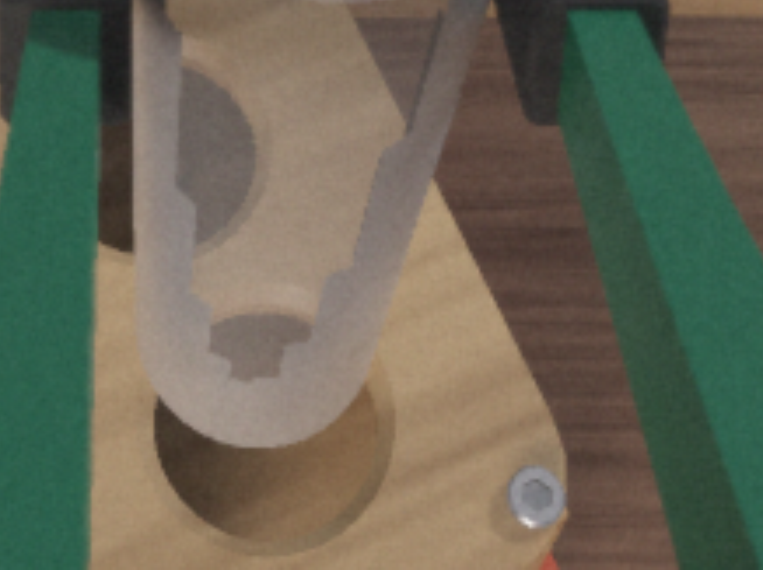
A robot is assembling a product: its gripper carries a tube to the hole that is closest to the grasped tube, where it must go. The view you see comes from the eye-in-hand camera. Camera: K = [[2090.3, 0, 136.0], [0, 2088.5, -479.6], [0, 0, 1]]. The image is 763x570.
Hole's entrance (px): [264, 414]
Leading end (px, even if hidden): [254, 322]
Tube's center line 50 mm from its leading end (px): [285, 125]
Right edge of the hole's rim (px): [378, 413]
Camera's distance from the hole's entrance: 23.7 cm
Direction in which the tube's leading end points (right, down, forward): [0.00, 0.60, 0.80]
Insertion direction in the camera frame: [0.05, 0.59, 0.80]
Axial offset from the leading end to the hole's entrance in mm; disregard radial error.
Unclear when looking along the axis: probably 21 to 46 mm. A look from the side would settle it.
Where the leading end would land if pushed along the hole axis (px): [255, 408]
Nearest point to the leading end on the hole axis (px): [264, 329]
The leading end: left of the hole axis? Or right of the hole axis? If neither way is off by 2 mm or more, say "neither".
neither
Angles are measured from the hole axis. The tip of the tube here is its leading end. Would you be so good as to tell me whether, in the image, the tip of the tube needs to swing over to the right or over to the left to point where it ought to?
It needs to swing 3° over to the right.
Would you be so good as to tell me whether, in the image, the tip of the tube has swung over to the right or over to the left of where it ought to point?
It has swung 3° over to the left.
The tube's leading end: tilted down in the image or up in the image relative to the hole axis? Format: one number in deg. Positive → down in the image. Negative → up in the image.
0
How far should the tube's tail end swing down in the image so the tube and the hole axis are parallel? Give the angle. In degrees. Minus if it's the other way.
0
